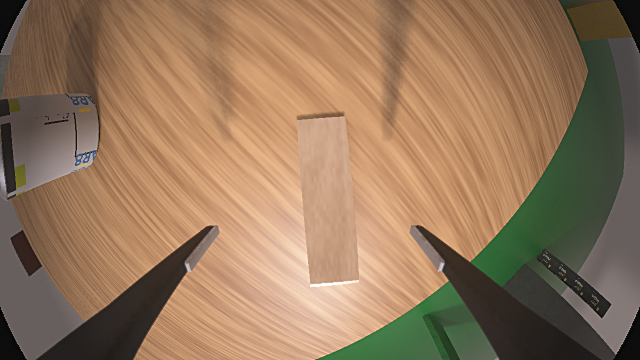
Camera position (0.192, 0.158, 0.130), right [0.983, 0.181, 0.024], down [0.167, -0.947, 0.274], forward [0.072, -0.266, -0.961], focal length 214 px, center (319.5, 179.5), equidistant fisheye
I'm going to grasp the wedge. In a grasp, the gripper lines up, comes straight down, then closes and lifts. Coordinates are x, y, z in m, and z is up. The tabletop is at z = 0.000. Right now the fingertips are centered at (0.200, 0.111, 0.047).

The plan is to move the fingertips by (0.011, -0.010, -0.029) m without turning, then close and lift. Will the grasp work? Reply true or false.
true
